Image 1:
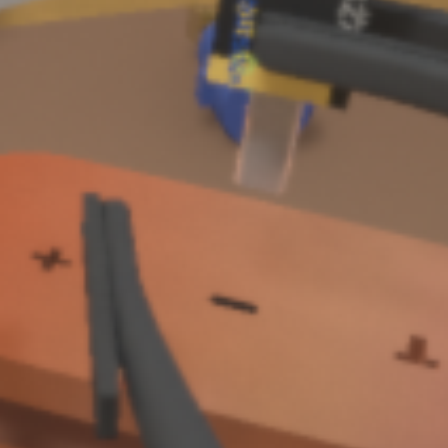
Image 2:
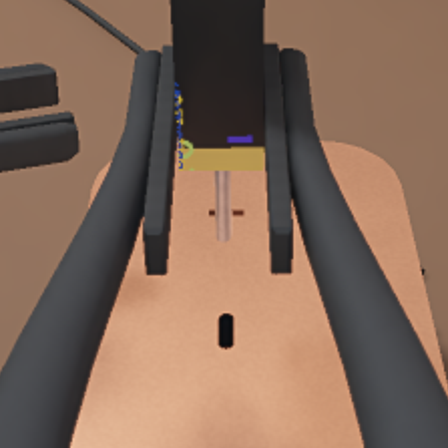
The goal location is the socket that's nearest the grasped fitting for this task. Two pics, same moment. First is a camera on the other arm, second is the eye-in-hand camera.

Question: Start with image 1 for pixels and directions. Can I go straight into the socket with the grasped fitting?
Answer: Yes. It's lined up and straight, so slide it straight in.
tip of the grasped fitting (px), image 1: (259, 186)
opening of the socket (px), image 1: (233, 304)
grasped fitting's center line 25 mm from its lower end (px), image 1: (291, 24)
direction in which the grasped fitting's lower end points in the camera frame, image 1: [-0.05, 0.80, 0.60]
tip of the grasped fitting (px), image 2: (223, 226)
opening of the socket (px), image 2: (226, 330)
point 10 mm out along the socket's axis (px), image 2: (225, 283)
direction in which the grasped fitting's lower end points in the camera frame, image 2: [0.03, 0.82, 0.57]
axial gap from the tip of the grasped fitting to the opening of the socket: 21.2 mm
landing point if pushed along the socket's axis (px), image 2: (226, 330)
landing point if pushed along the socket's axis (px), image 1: (233, 304)
